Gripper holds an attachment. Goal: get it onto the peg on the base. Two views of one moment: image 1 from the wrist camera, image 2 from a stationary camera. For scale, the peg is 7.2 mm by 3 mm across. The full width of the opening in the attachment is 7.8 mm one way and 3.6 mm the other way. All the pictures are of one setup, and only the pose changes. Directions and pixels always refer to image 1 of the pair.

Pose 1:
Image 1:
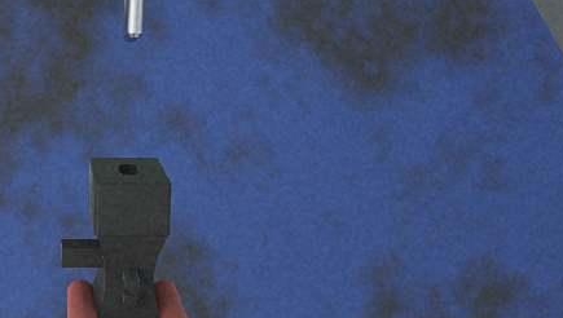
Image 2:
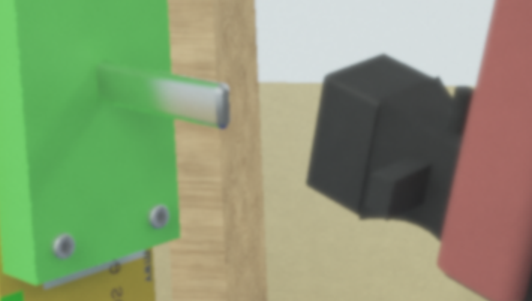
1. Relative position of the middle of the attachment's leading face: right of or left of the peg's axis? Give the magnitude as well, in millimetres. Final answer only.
0.3 mm right

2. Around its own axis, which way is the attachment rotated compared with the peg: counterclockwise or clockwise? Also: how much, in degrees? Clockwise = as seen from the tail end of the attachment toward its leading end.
3° counterclockwise

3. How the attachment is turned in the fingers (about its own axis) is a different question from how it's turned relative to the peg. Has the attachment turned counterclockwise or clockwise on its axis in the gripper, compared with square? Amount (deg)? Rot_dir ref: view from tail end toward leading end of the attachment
0°

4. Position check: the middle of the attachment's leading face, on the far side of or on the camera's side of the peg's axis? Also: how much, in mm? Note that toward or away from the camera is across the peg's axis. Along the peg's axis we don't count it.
1.8 mm to the camera's side

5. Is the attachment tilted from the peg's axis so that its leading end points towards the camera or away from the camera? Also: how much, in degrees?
17° towards
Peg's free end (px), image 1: [132, 40]
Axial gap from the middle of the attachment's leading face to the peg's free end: 24.6 mm

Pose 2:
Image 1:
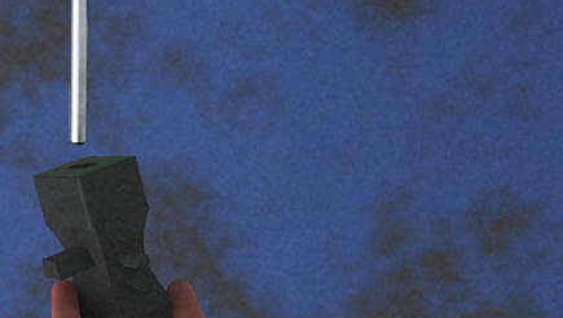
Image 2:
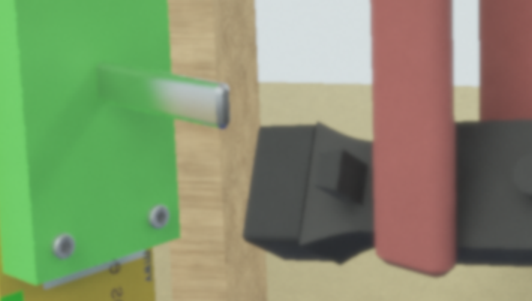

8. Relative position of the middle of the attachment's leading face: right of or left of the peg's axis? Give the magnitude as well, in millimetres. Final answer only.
0.9 mm right

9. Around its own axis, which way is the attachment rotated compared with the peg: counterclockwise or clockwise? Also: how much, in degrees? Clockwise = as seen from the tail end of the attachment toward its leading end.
30° clockwise

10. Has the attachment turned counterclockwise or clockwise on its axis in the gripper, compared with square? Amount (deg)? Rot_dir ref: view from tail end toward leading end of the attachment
30° clockwise

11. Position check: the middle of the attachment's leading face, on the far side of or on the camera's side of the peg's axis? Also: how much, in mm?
12.8 mm to the far side

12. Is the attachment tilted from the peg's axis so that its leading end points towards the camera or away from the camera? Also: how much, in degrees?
6° away
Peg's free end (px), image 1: [77, 141]
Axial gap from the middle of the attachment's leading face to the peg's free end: 7.8 mm

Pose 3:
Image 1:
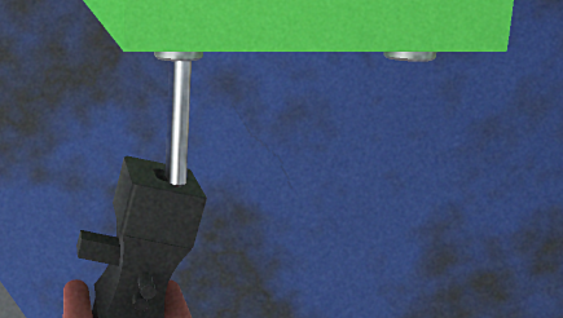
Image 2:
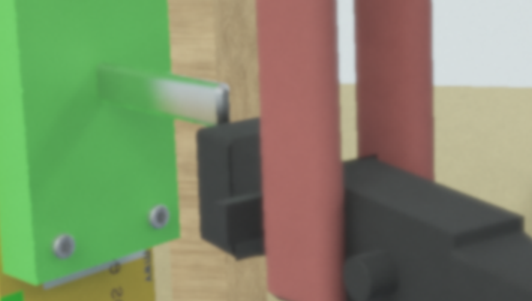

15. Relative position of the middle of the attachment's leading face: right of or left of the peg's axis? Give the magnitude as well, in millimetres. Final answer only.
2.1 mm left

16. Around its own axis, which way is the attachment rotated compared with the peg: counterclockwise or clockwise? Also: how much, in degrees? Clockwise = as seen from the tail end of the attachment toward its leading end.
0°

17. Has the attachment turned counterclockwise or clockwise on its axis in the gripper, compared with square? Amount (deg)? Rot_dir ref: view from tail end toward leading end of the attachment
1° counterclockwise

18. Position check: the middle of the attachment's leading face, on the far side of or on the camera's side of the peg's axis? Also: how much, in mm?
10.5 mm to the far side
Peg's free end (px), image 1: [175, 182]
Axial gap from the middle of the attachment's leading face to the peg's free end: 1.7 mm

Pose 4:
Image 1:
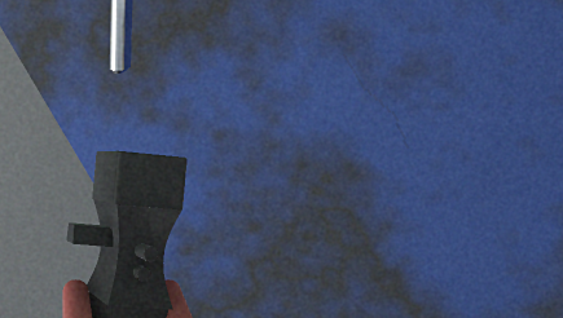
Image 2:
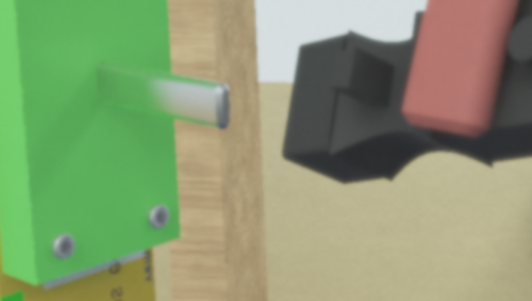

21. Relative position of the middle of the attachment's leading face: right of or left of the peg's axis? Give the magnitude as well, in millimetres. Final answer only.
4.2 mm right

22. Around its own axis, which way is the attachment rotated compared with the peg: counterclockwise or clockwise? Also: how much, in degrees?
30° clockwise

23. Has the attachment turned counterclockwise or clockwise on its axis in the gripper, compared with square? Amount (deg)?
10° clockwise

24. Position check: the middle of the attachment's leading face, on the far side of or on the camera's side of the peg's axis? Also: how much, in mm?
1.4 mm to the camera's side

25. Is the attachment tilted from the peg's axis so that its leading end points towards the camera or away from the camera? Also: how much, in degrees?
16° away
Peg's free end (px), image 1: [120, 71]
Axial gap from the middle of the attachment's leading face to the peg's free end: 16.0 mm

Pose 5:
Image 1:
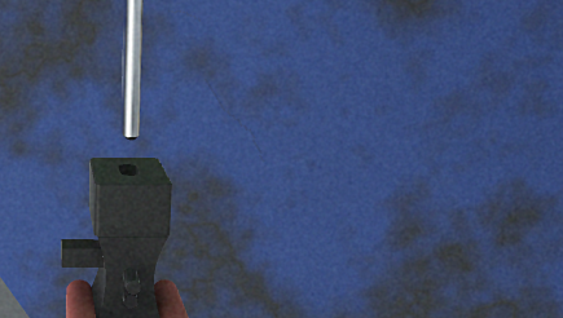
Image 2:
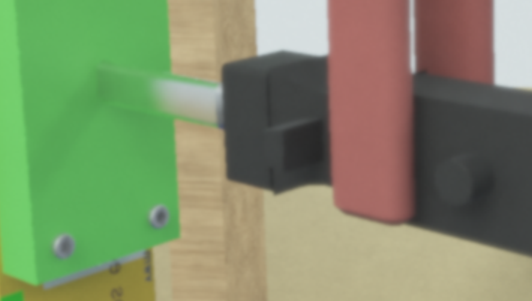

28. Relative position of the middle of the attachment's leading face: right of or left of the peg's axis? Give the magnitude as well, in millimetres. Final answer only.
0.0 mm

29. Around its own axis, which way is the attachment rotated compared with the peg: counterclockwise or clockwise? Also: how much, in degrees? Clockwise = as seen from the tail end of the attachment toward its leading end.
0°

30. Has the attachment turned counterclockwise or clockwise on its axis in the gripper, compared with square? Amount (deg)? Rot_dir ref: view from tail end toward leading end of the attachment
0°

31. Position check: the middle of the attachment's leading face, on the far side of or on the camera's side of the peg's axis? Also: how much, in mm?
0.2 mm to the far side

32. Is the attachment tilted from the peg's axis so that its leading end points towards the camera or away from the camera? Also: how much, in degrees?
0°
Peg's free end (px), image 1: [129, 136]
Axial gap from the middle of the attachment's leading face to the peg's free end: 6.4 mm
